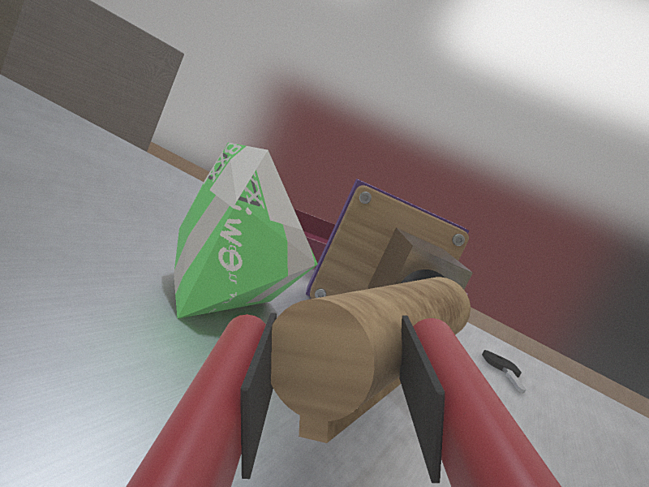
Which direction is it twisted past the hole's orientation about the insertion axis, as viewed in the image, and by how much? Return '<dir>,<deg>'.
counterclockwise,23

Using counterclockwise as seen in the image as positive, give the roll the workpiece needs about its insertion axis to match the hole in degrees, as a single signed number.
-23

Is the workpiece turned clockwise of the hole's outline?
No.

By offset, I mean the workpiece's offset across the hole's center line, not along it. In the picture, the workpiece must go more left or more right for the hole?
More left

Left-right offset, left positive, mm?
-1.9 mm

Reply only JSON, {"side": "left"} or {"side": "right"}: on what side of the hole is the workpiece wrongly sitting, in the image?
{"side": "right"}

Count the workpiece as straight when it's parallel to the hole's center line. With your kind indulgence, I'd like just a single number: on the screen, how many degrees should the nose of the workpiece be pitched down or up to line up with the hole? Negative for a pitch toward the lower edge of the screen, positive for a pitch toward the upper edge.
+10°

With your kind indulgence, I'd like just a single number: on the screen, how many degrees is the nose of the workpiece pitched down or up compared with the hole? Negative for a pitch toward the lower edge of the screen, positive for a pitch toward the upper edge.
-10°

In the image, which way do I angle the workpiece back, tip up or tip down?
Tip up

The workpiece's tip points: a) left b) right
b

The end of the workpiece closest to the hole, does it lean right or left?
It leans right.

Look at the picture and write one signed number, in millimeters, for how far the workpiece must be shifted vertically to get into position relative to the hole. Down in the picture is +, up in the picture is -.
+1.4 mm

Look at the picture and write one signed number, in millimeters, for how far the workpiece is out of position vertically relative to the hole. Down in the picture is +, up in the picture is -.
-1.4 mm

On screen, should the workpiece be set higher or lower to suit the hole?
lower
